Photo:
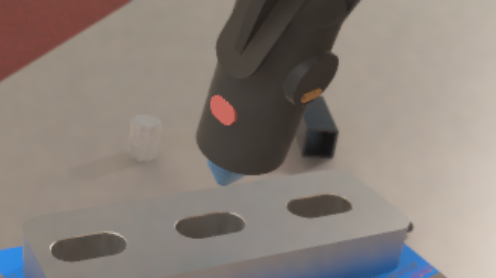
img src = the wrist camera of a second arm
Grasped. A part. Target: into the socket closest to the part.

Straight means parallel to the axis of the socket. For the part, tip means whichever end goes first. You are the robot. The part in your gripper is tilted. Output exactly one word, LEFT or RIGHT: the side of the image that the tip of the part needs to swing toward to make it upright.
RIGHT
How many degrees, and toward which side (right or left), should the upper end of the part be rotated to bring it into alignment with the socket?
9° to the left
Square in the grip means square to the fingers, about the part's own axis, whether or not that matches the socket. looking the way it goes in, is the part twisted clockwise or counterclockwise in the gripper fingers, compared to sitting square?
clockwise
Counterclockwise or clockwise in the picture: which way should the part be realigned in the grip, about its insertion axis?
counterclockwise
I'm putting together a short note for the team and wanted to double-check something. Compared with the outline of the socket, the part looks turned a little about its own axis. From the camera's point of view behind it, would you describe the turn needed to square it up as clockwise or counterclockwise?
Clockwise
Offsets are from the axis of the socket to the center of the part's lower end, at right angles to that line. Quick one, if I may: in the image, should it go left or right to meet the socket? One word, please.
left
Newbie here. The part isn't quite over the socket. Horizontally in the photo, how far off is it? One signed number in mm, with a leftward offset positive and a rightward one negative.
-5 mm
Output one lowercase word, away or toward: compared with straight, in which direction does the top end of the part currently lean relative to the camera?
toward
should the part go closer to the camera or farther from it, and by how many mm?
farther from the camera, 5 mm
